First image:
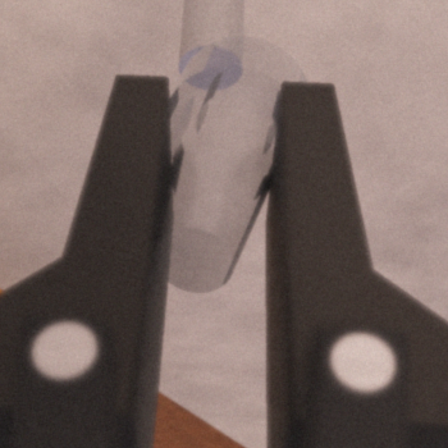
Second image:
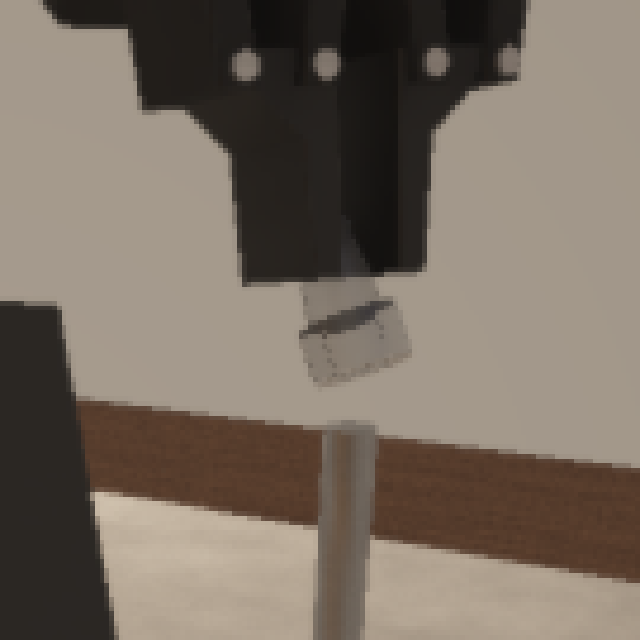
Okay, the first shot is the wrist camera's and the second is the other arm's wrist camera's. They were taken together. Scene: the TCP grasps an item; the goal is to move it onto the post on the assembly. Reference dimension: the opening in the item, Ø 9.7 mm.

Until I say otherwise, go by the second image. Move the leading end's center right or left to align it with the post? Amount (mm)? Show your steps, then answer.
Leading end at (363, 371), post at (350, 426)
Gap along the axis ≈ 8.7 mm
Pushed straight on, it lands at (360, 420)
Its miss has a component of 9.5 px right
Scale that way ≈ 5.88 px/mm
Offset = 9.5 / 5.88 = 1.6 mm
Answer: 1.6 mm left
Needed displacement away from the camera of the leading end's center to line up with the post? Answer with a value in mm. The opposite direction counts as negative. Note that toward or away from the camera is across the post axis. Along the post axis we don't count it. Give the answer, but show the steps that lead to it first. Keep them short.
The second image: leading end at (363, 371), post at (350, 426)
The first image: leading end at (244, 100), post at (210, 68)
Let g be the gap along the axis, d the offset away from the second image's camera, and s the offset to the right in the second image
s ≈ 1.6 mm
In the second image it looks 9.6 mm out along the axis: 0.98 g + 0.19 d = 9.6
In the first image it looks 3.8 mm out along the axis: 0.74 g - 0.56 d + 0.39 s = 3.8
Solving: g = 8.7 mm, d = 5.8 mm
Answer: -5.8
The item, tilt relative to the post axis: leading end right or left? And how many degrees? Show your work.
Leading end at (363, 371)
10 mm back along its center line: (346, 317)
If it were straight, that would be at (367, 313)
The difference has a component of 20.9 px left
At about 5.91 px/mm, that's 20.9 / 5.91 = 3.5 mm
Its tail end leans asin(3.5 / 10) = 20° that way, so its leading end points right
Answer: 20° right
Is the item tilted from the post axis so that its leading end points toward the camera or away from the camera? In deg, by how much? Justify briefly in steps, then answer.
If it were straight, the item would be seen about 81° from end-on
It's seen about 96° from end-on
Its tail end leans 96 - 81 = 15° away from the camera, so its leading end points toward the camera
Answer: 15° toward
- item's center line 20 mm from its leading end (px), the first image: (220, 175)
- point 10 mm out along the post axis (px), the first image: (207, 125)
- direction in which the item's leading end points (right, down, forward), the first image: [0.15, -0.56, 0.82]
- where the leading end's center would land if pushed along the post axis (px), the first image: (245, 51)
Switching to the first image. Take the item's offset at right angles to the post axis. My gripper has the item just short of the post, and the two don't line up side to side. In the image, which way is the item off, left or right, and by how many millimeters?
Right, 4.7 mm
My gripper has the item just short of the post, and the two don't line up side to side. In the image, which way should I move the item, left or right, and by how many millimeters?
Left, 4.7 mm
